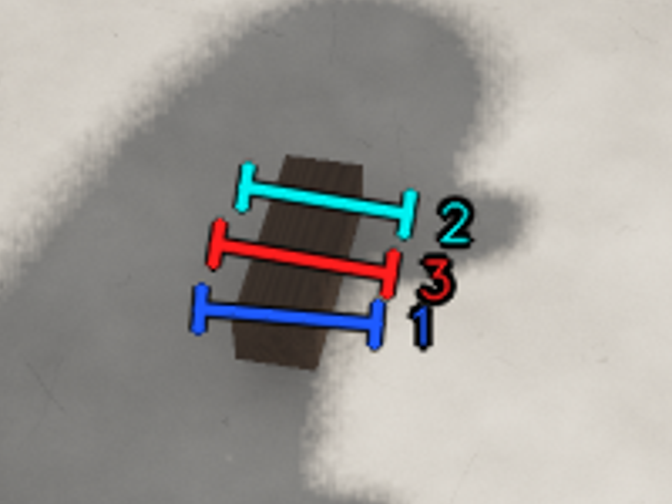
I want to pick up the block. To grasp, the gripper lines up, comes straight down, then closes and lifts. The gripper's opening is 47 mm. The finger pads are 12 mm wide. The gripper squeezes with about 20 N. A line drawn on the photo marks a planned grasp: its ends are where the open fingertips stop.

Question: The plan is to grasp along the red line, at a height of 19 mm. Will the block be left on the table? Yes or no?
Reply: Yes
